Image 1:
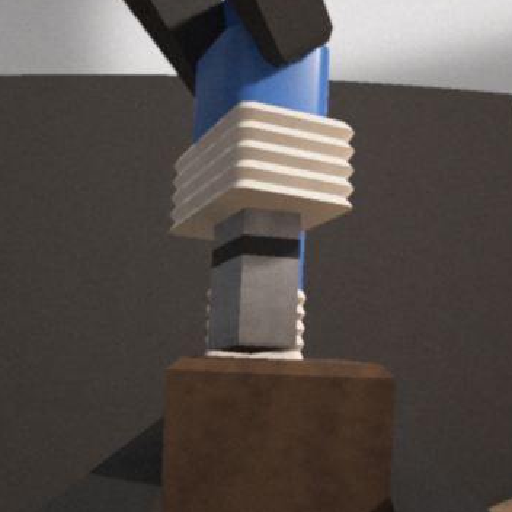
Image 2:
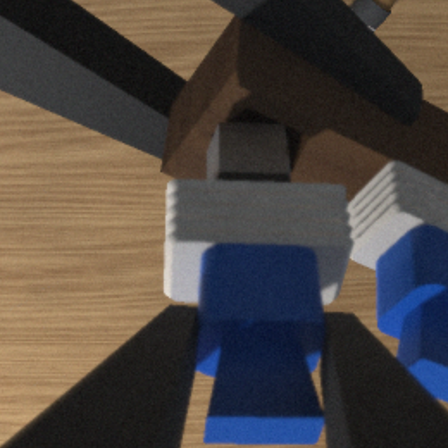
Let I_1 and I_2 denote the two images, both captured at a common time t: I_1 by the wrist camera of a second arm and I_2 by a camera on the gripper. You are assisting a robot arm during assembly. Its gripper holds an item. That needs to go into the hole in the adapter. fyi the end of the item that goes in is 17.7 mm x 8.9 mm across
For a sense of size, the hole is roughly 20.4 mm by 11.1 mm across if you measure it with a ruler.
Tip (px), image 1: x=247, y=349
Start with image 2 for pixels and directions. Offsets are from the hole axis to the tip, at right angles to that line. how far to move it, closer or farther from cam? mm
farther, 1.6 mm
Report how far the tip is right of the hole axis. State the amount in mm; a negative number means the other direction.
-3.3
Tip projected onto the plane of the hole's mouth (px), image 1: x=247, y=359
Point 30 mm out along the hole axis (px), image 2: x=260, y=245
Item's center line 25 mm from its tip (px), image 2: x=254, y=230
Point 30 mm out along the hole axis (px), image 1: x=254, y=183
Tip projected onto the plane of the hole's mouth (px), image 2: x=249, y=132
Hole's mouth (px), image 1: x=246, y=359
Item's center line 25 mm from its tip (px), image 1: x=254, y=201
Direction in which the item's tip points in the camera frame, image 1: [-0.04, 0.98, -0.18]
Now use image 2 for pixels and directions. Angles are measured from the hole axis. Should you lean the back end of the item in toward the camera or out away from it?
toward
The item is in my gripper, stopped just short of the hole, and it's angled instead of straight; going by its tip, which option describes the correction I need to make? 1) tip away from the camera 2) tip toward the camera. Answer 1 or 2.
1
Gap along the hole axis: 1.6 mm
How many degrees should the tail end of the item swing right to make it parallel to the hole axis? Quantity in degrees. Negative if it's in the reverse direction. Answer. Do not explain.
-4.6
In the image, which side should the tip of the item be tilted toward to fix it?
Right
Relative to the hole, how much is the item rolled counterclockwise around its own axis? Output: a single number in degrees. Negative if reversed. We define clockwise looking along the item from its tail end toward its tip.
25.3
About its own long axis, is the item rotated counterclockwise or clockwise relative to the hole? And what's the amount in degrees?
Counterclockwise, 25.3°
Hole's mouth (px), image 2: x=265, y=138
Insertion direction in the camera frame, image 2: [0.07, -0.69, 0.72]
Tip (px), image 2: x=249, y=137
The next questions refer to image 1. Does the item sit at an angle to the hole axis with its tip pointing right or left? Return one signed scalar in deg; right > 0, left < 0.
-0.3
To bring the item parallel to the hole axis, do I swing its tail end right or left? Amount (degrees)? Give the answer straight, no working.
Left, 0.3°
